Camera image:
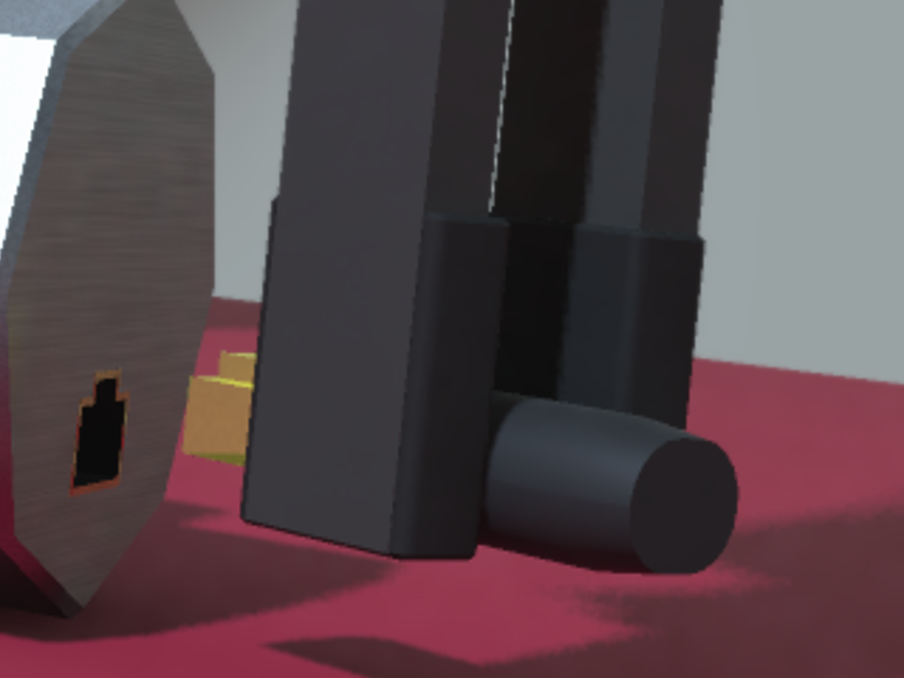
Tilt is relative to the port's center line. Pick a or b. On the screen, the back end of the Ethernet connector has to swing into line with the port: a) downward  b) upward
b

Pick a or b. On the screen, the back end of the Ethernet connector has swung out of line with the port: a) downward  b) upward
a

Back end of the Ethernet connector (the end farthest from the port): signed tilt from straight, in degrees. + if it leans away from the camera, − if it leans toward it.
-29°

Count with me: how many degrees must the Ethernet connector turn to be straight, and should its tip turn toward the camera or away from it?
29 degrees, toward the camera.

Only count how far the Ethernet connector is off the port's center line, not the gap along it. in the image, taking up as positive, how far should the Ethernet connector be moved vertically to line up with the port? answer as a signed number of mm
-4.2 mm

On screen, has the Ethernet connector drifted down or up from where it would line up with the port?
Up

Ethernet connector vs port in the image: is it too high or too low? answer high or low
high

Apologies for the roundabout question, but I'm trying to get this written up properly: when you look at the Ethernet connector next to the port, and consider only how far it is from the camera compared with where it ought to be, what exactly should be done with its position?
Move it farther from the camera

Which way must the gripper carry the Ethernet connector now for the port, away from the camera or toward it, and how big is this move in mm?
Away from the camera, 6.1 mm.
